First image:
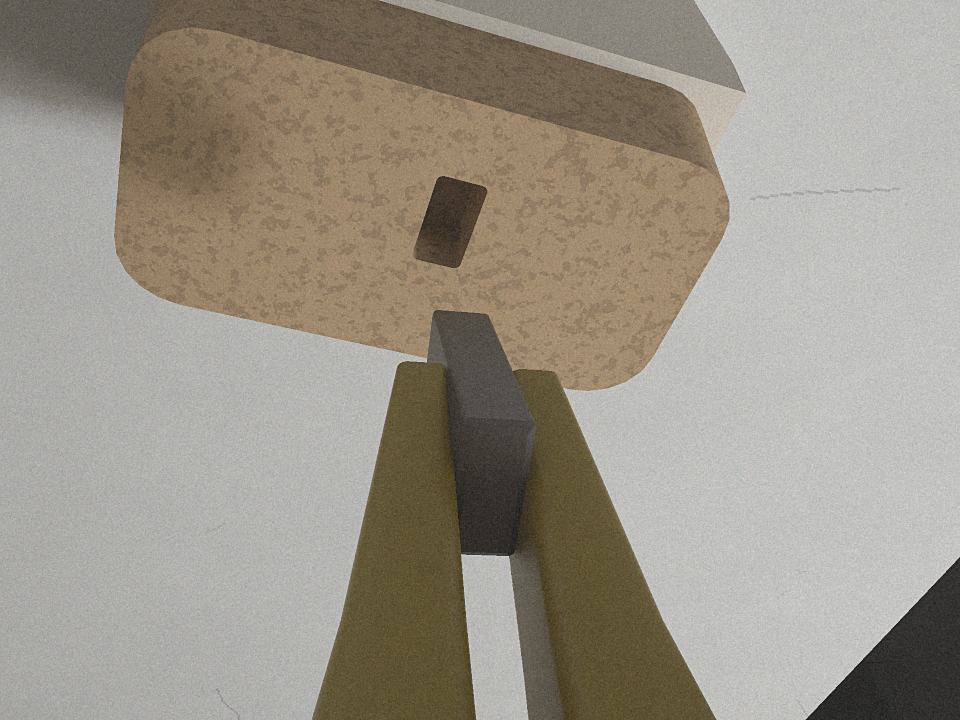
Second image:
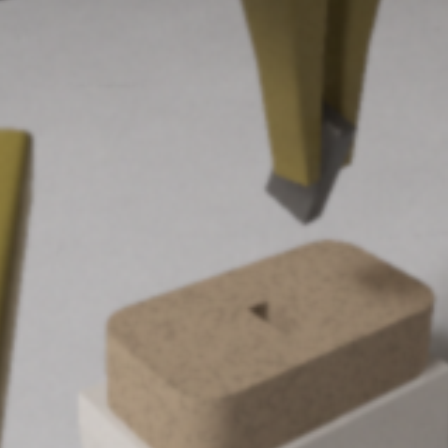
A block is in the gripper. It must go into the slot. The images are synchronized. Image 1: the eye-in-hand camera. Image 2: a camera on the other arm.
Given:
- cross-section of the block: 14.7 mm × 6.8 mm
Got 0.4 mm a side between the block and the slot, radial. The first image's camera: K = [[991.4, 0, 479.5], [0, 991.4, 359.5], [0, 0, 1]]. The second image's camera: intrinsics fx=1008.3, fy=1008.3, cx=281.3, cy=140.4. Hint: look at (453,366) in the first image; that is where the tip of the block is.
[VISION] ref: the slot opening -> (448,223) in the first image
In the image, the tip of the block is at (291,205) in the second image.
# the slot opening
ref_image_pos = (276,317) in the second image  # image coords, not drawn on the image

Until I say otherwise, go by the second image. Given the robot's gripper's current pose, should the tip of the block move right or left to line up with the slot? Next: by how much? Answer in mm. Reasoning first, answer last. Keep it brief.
Tip at (291,205), slot at (276,317)
Gap along the axis ≈ 33.7 mm
Pushed straight in, it lands at (283,322)
Its miss has a component of 7.7 px right
Scale that way ≈ 3.8 px/mm
Offset = 7.7 / 3.8 = 2.0 mm
So: Left, 2.0 mm
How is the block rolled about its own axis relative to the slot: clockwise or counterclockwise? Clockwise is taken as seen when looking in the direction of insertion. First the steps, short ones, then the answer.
Across its tip, its midline runs from (273,189) to (310,221)
Matched to the slot, that would run from (276,188) to (307,223)
So it's rolled about 8° counterclockwise
So: Counterclockwise
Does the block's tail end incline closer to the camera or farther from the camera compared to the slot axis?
Closer
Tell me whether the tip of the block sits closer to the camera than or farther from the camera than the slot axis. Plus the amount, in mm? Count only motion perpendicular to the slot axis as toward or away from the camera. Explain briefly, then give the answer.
The second image: tip at (291,205), slot at (276,317)
The first image: tip at (453,366), slot at (448,223)
Let g be the gap along the axis, d the offset away from the second image's camera, and s the offset to the right in the second image
s ≈ 2.0 mm
In the second image it looks 27.7 mm out along the axis: 0.86 g + 0.52 d = 27.7
In the first image it looks 0.8 mm across the axis (right is positive): -0.85 d - 0.53 s = 0.8
Solving: g = 33.5 mm, d = -2.2 mm
So: Closer, 2.2 mm
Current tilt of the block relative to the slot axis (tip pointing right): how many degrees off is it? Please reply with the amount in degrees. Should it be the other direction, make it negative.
-13
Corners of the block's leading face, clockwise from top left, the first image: (437,313), (482,316), (468,416), (425,413)
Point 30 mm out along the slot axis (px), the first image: (446,362)
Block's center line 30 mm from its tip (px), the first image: (491,492)
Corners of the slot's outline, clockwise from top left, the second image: (246,308), (268,300), (306,325), (284,334)
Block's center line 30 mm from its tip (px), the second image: (327,113)
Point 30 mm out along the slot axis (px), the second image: (283,214)
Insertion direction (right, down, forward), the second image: [-0.06, 0.93, 0.36]
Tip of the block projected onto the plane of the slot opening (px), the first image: (454,207)
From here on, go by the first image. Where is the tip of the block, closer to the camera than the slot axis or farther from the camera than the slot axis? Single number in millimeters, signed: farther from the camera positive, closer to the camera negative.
-2.9
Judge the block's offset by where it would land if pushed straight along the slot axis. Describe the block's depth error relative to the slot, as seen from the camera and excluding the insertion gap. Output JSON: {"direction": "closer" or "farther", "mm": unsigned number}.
{"direction": "closer", "mm": 2.9}
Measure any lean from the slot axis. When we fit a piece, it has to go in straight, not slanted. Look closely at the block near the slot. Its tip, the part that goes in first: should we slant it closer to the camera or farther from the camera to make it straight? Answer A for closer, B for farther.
A
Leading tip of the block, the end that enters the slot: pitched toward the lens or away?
Away
